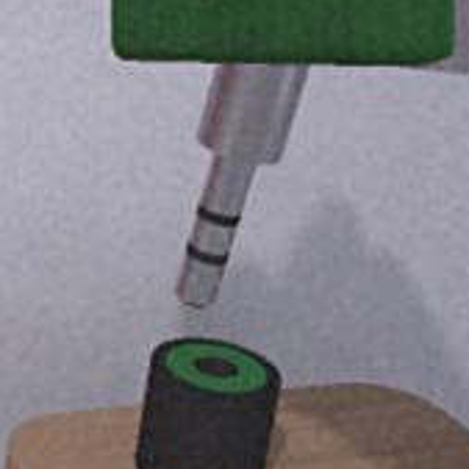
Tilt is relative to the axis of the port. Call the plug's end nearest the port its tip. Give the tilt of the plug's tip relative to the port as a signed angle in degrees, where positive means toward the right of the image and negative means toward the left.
-6°

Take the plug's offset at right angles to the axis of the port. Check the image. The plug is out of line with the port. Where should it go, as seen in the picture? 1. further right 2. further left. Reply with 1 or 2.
1

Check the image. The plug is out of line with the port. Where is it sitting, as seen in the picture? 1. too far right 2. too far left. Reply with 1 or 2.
2

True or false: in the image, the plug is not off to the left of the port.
False
